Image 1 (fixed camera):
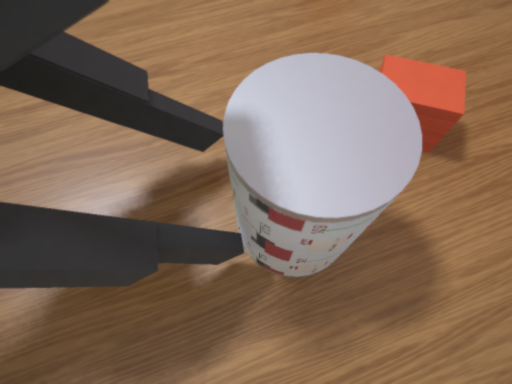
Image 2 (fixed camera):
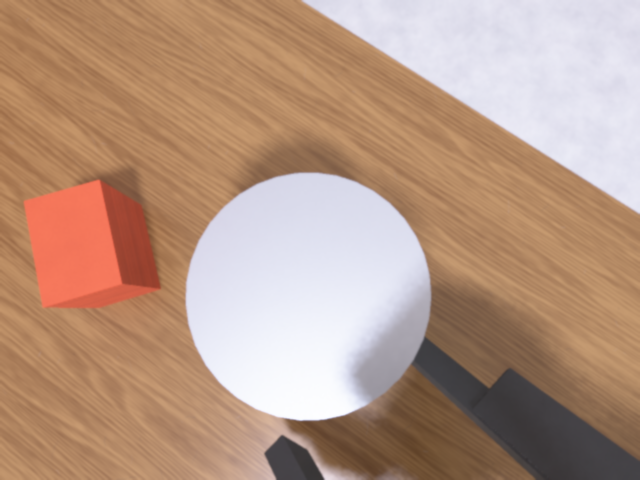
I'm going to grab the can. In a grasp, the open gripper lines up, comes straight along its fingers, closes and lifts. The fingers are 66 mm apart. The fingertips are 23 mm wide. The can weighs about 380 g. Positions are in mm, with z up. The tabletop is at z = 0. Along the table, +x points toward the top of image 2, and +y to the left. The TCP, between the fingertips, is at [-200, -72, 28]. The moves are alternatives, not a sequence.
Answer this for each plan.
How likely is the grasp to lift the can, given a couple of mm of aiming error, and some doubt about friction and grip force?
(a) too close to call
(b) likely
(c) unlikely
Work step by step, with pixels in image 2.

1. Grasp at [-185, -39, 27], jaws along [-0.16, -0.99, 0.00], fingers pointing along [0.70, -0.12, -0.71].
Open fingertips: [213, 347] and [343, 370]
Their height above the table: 27 mm
Way in: a finger hits the can at [347, 367].
Answer: c

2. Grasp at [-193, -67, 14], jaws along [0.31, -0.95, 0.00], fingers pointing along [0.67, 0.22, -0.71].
Open fingertips: [273, 392] and [392, 351]
Their height above the table: 14 mm
Way in: clear.
The fingers overlap it by 8 mm from their tips.
They only catch its edge, so the first finger pushes it aside.
Answer: c
